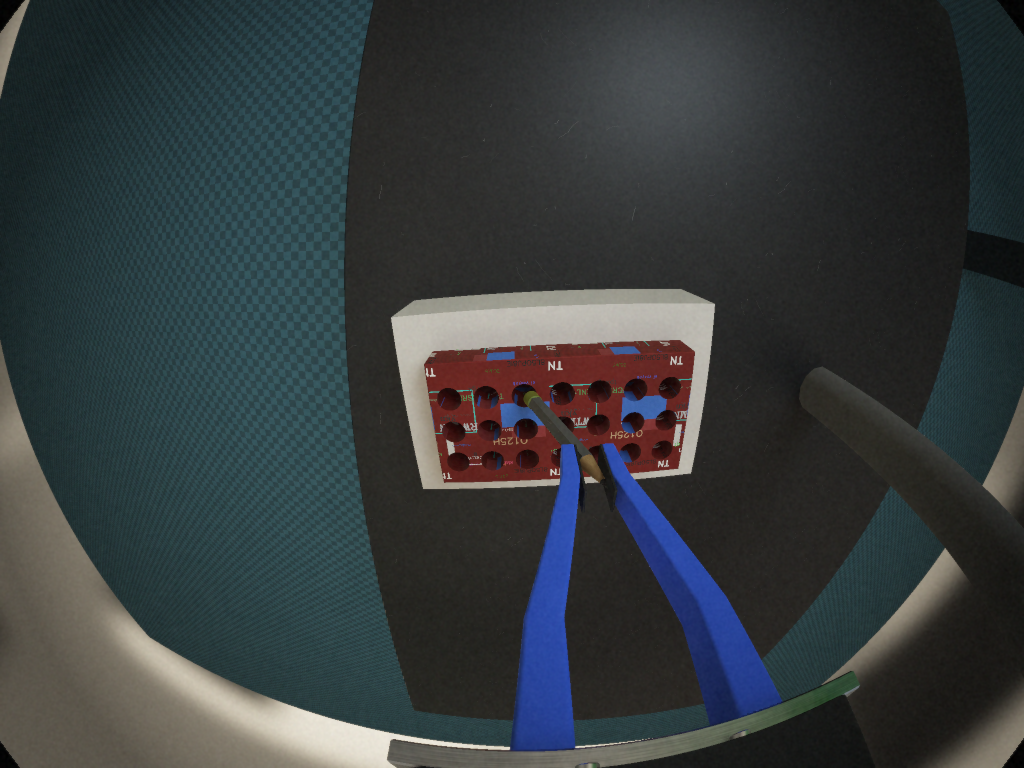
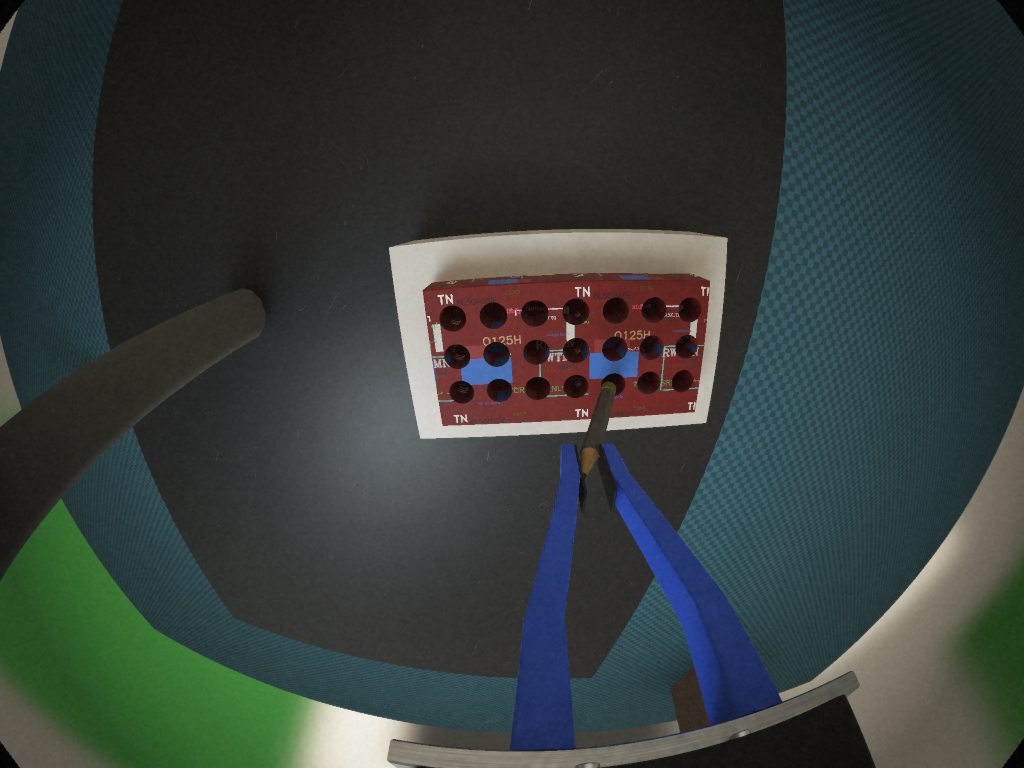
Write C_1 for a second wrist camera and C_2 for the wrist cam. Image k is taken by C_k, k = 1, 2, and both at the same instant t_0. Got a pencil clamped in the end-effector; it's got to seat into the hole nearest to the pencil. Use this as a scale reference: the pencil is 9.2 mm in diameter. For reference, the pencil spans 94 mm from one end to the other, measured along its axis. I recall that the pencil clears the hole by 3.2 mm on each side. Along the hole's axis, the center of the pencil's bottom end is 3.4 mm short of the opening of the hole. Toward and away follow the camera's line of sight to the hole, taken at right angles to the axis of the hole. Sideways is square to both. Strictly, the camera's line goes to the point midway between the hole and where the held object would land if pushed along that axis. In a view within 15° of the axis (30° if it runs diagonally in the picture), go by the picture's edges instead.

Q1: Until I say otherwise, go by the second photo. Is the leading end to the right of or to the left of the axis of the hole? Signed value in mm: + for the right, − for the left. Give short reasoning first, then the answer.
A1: Leading end at (608, 387), hole at (613, 384)
Gap along the axis ≈ 3.4 mm
Pushed straight in, it lands at (607, 385)
Its miss has a component of 5.3 px to the left
Scale that way ≈ 1.61 px/mm
Offset = 5.3 / 1.61 = 3.3 mm
Answer: -3.3
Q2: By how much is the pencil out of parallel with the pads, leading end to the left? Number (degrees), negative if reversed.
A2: -19
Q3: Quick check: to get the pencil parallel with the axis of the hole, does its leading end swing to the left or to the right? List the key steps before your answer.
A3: Leading end at (608, 387)
50 mm back along its center line: (597, 428)
If it were straight, that would be at (629, 431)
The difference has a component of 27.6 px to the left
At about 2.01 px/mm, that's 27.6 / 2.01 = 13.7 mm
Its tail end leans asin(13.7 / 50) = 16° that way, so its leading end points to the right
Answer: left
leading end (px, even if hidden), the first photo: (530, 397)
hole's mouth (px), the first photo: (524, 395)
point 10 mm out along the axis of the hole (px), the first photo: (524, 402)
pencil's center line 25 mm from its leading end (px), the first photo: (545, 415)
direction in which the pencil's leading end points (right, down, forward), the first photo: [-0.30, -0.37, 0.88]
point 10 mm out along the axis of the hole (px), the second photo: (616, 391)
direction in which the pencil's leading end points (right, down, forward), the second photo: [0.33, -0.40, 0.85]
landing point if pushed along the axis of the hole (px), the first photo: (530, 395)
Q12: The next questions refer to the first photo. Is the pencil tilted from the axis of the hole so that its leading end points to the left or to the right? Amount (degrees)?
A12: left, 18°
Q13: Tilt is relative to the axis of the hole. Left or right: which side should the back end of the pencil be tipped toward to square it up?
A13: Left
